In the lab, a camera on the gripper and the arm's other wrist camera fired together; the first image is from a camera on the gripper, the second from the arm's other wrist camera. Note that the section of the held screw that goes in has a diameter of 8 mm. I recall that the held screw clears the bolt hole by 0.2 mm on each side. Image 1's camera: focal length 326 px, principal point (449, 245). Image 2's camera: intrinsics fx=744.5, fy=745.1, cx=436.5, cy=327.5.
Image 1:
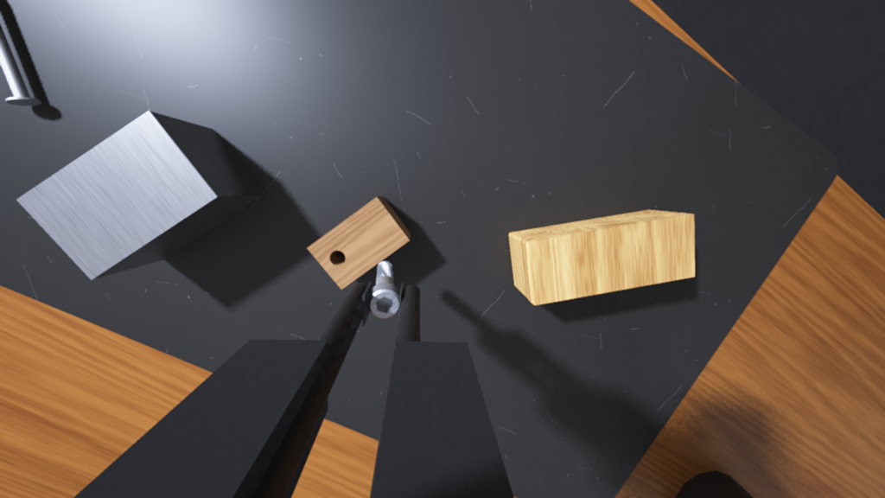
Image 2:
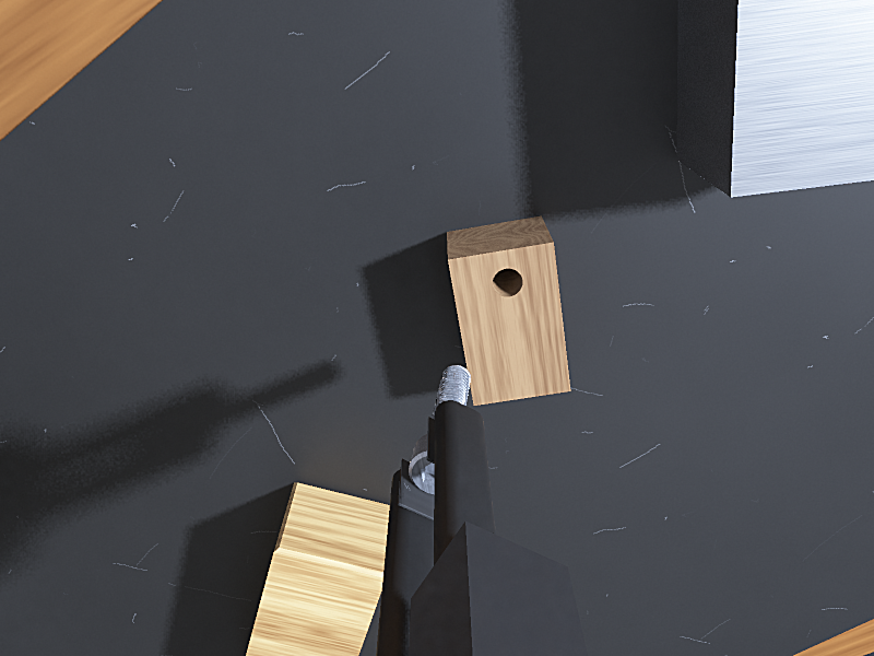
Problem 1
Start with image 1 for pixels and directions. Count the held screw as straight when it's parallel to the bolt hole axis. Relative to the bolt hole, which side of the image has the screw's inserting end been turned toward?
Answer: Left
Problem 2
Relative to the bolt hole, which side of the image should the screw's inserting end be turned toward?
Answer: Right
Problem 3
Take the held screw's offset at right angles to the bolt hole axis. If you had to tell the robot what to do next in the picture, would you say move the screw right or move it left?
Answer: I'd say move it left.
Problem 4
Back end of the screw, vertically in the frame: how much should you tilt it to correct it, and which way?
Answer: 6°, up
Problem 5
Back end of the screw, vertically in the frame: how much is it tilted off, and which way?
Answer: 6°, down
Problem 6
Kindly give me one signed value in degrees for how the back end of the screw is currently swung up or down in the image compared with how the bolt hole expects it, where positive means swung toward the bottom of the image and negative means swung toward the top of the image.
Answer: +6°
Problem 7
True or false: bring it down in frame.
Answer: False
